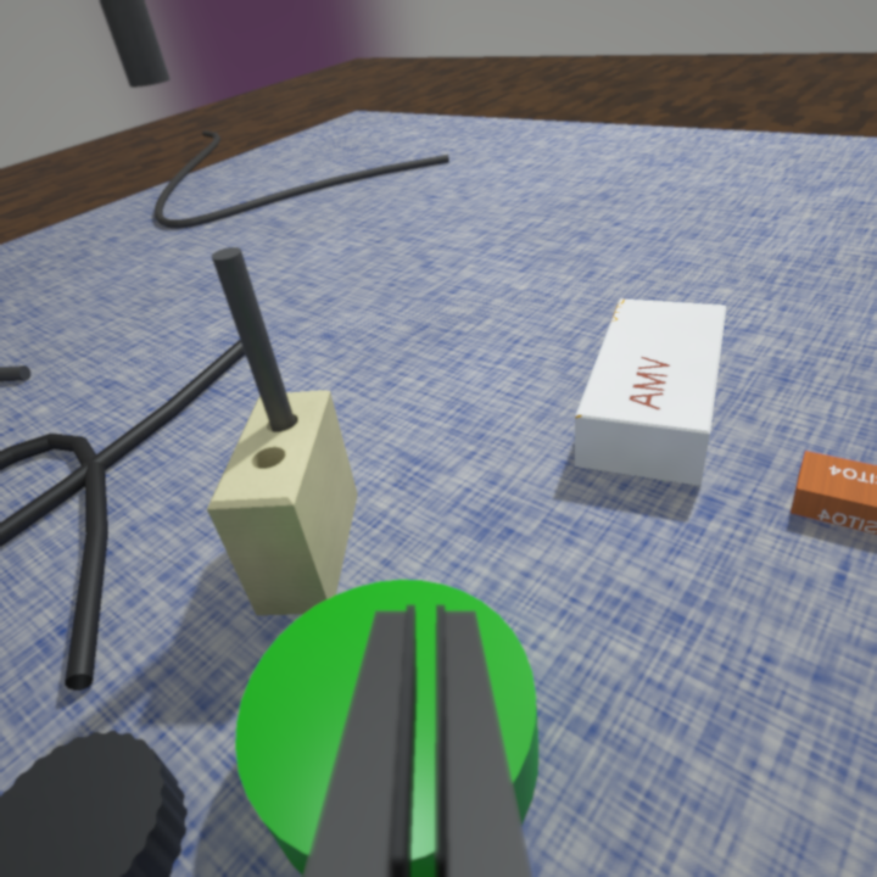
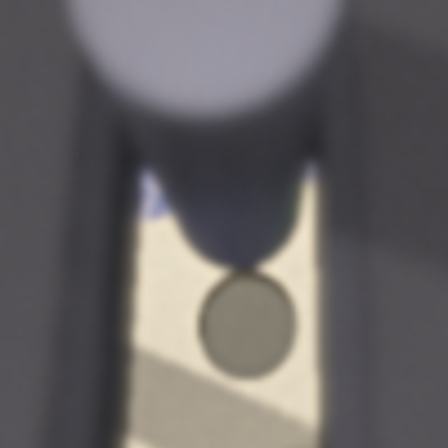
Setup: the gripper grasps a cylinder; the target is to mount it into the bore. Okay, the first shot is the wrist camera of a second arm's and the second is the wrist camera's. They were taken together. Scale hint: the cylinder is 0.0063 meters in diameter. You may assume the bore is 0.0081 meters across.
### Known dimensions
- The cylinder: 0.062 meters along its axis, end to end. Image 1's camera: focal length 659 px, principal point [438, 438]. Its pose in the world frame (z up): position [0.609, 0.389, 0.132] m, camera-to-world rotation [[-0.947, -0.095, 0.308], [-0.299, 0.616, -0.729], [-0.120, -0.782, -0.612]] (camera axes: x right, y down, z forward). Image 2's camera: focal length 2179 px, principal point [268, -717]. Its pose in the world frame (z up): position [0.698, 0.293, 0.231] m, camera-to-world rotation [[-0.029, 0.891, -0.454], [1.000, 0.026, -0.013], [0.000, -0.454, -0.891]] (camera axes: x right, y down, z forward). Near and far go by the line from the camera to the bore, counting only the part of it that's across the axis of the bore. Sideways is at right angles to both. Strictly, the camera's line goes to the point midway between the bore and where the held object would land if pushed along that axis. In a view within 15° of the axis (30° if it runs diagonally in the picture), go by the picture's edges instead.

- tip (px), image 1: [150, 82]
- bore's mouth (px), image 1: [268, 457]
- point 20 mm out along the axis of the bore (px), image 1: [242, 386]
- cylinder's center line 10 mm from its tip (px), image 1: [124, 8]
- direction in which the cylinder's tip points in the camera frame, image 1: [0.11, 0.78, 0.61]
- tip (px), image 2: [237, 200]
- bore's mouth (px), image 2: [247, 324]
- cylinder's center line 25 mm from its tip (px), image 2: [229, 143]
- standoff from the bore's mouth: 78.3 mm
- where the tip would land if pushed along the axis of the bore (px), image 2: [250, 277]
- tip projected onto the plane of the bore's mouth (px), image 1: [281, 459]
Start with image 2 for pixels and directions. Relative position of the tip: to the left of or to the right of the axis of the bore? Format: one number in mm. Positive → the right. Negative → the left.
0.2
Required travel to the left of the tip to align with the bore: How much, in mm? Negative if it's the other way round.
0.2
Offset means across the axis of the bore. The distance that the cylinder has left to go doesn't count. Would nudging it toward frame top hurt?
Yes
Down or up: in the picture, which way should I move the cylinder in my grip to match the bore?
down
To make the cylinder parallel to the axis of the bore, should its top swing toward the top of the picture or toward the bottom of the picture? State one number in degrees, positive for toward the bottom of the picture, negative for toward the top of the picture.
1
